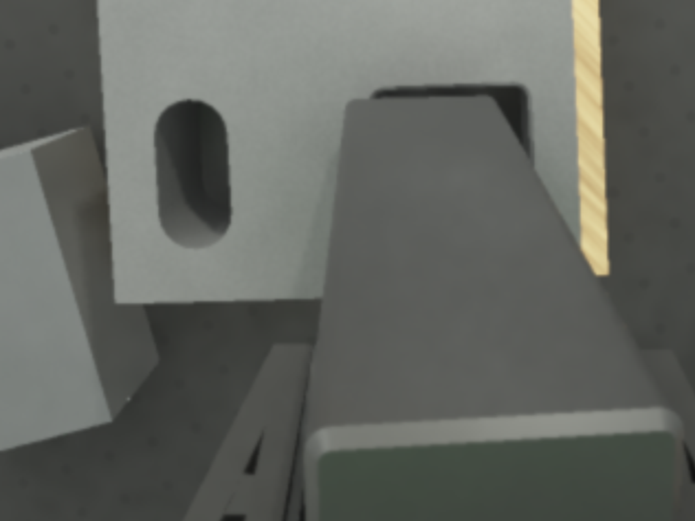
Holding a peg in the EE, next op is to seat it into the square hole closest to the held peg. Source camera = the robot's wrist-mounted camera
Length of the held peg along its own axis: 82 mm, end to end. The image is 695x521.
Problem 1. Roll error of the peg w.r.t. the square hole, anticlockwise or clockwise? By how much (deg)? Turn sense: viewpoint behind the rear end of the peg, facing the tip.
Clockwise, 2°
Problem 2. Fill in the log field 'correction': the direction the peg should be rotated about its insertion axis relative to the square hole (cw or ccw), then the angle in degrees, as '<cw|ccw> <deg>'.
ccw 2
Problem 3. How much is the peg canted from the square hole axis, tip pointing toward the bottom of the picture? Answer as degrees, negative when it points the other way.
-6
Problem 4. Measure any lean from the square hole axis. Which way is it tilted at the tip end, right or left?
left
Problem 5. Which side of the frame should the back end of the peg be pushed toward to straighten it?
Left
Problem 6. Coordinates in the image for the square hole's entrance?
(452, 165)
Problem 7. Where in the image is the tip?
(421, 168)
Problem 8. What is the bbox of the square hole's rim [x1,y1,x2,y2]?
[371, 85, 533, 245]
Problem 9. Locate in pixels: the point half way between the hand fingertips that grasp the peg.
(470, 358)
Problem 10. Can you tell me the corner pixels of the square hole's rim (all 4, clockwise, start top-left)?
(371, 91), (527, 85), (533, 240), (378, 245)
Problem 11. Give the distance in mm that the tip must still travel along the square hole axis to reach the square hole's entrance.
Unclear from nearly end-on: roughly 0 to 7 mm. A side view would settle it.
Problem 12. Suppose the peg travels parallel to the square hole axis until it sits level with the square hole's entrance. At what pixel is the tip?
(422, 164)
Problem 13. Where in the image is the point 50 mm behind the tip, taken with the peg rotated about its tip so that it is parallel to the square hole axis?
(392, 286)
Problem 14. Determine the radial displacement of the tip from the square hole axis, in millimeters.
5.2 mm
